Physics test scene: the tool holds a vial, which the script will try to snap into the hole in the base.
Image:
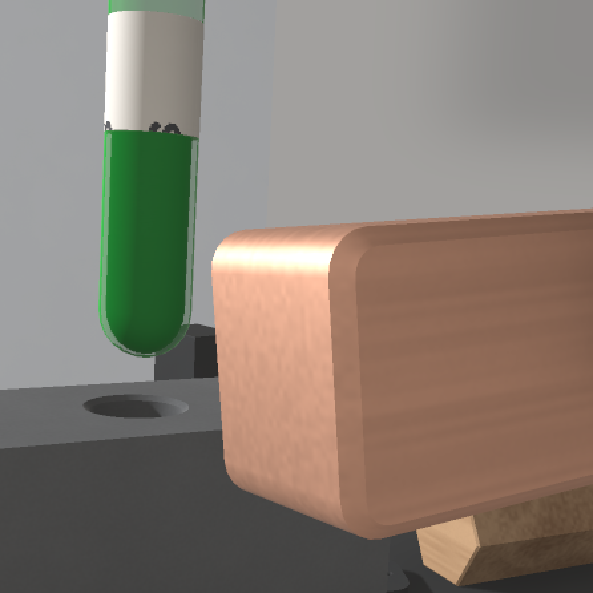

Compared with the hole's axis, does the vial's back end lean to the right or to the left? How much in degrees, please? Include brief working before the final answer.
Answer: Tip at (143, 356)
50 mm back along its center line: (152, 121)
If it were straight, that would be at (149, 120)
The difference has a component of 3.4 px to the right
At about 4.85 px/mm, that's 3.4 / 4.85 = 0.7 mm
Its back end leans asin(0.7 / 50) = 1° that way, so its tip points to the left
Answer: Right, 1°
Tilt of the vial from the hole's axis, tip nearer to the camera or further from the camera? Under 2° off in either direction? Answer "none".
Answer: Nearer
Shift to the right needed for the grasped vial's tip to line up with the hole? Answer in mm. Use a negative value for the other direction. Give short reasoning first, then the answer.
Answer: Tip at (143, 356), hole at (136, 405)
Gap along the axis ≈ 11.8 mm
Pushed straight in, it lands at (142, 409)
Its miss has a component of 6.1 px to the right
Scale that way ≈ 4.62 px/mm
Offset = 6.1 / 4.62 = 1.3 mm
Answer: -1.3
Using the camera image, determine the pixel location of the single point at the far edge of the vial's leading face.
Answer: (143, 355)
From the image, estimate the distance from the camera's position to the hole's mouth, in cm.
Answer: 24.1 cm
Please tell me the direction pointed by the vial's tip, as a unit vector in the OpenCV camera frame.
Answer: [-0.06, 0.99, 0.11]
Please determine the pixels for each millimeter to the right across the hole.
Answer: 4.6
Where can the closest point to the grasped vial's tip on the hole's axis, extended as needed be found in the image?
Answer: (137, 353)
